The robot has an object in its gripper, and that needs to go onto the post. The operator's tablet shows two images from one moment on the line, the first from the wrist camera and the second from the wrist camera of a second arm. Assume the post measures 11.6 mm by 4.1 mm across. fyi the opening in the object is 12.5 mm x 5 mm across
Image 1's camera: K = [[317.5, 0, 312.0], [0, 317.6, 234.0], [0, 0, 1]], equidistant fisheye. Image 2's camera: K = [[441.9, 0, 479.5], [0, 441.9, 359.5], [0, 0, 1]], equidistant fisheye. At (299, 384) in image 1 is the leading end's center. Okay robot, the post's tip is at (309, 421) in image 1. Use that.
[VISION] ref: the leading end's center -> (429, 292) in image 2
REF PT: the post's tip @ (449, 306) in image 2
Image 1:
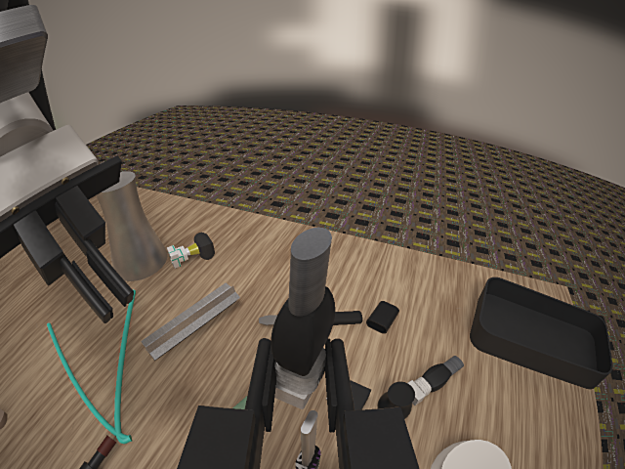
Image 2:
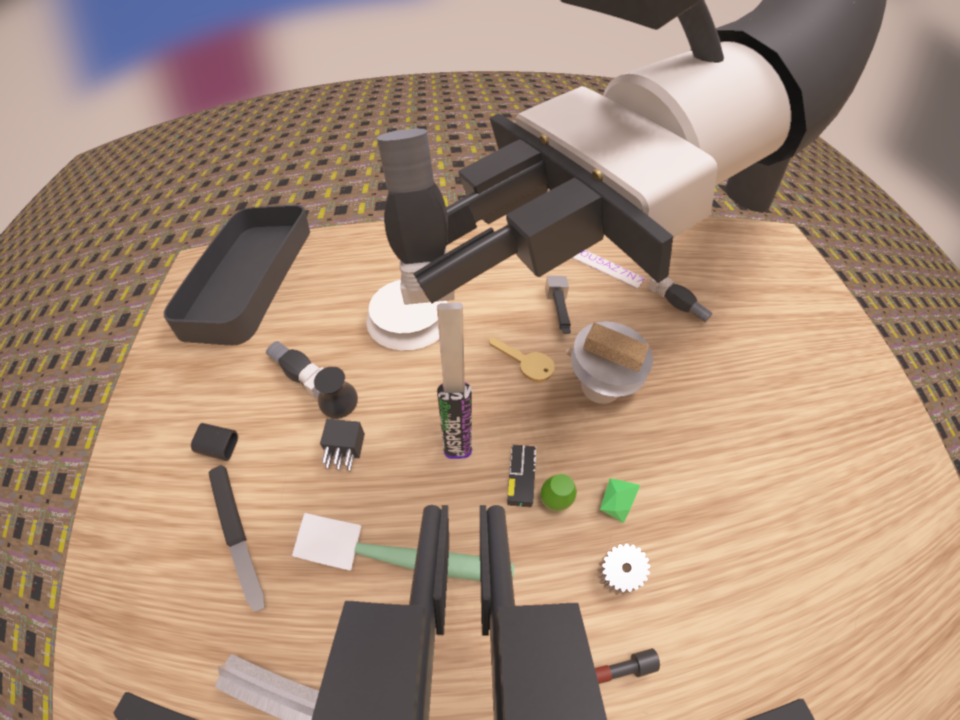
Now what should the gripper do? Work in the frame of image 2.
Swing the object's top 4° to the right, pivoting on its leading end. Move the object 8.0 mm to the right and 7.6 mm away from the viewer. Then push it straight on.

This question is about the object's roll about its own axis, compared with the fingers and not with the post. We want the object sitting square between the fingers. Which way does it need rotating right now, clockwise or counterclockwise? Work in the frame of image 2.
It needs rotating counterclockwise, by 24°.

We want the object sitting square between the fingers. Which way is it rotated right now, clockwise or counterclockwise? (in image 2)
Right now it's rotated clockwise, by 24°.

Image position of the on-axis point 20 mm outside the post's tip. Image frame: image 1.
(310, 402)

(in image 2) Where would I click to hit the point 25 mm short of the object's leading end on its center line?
(420, 240)

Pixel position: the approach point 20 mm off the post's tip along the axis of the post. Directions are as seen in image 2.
(448, 270)

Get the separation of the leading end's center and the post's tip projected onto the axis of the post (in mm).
15.7

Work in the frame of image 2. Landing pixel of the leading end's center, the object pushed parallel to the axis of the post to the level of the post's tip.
(432, 319)

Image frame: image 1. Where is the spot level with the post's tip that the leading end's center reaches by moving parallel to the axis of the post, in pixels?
(299, 400)
